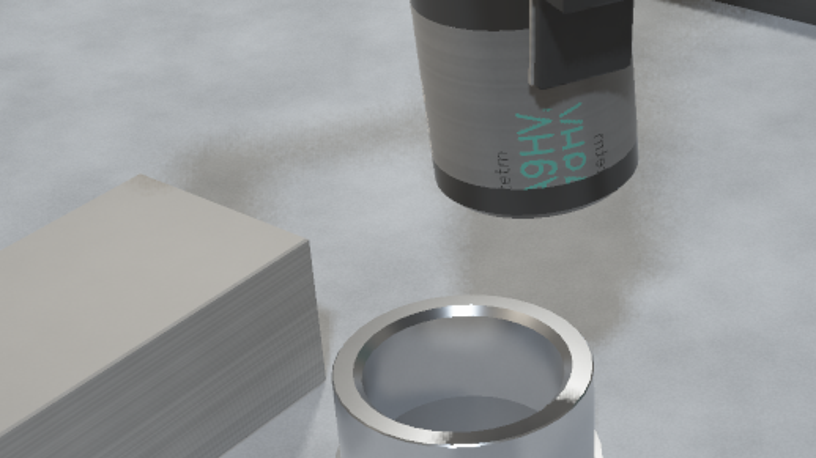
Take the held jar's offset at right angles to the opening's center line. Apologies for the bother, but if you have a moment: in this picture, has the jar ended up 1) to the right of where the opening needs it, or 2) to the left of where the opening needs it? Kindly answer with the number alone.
1

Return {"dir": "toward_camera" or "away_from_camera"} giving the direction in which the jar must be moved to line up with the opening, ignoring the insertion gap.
{"dir": "toward_camera"}

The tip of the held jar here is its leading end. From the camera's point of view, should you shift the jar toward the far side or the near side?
The near side

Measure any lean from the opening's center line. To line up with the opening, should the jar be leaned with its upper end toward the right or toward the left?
Its upper end should be leaned toward the right.
